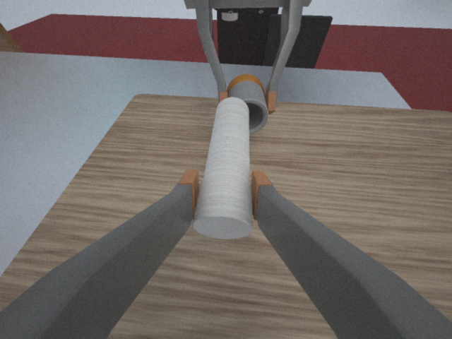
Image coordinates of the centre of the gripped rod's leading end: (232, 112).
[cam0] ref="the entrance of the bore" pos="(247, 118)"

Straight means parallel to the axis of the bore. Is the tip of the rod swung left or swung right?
It's swung right.

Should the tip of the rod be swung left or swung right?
It should be swung left.

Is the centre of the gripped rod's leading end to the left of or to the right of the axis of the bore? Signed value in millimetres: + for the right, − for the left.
-15

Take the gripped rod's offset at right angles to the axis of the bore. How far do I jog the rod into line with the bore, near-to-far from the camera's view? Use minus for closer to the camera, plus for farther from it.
+10 mm

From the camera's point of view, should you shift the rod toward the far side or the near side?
The far side
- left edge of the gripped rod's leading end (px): (216, 113)
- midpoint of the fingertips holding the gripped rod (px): (225, 187)
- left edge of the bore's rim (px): (232, 120)
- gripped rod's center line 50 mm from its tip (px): (229, 147)
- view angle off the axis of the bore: 35°
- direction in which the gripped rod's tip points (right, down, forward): [0.07, -0.77, 0.63]
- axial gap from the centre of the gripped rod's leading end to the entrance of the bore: 1 mm
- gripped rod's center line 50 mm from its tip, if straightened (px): (233, 147)
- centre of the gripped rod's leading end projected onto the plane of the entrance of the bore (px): (232, 111)
